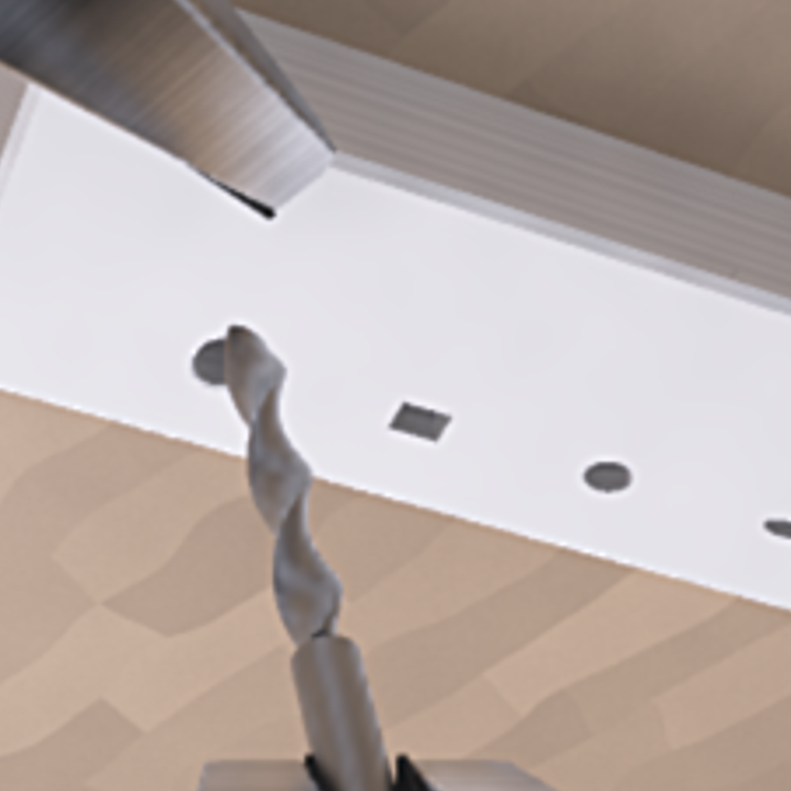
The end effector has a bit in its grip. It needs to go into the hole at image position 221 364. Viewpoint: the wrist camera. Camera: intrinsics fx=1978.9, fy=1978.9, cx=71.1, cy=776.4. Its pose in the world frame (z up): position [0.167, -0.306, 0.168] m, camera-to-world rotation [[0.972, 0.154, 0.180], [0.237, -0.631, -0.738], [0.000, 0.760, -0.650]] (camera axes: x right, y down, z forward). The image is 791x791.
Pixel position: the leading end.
x=248, y=343
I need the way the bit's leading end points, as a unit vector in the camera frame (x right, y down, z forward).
[-0.09, -0.76, 0.65]
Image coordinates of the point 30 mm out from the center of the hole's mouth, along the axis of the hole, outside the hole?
x=239, y=590
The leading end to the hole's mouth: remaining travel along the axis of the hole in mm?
13.4 mm
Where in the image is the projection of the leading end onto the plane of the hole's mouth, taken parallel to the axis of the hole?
x=239, y=249
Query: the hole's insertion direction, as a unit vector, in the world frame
[0.00, 0.00, -1.00]
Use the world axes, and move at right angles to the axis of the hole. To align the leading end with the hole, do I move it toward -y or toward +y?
-y
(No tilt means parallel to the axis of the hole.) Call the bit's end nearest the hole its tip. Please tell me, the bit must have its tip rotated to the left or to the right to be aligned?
To the right.
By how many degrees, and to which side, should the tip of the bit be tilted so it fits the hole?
5° to the right
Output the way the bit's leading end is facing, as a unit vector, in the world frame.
[-0.09, -0.02, -1.00]
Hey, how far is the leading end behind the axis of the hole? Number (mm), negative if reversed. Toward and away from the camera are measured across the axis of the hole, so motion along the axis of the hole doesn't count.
-12.3
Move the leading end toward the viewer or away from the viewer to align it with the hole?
Away
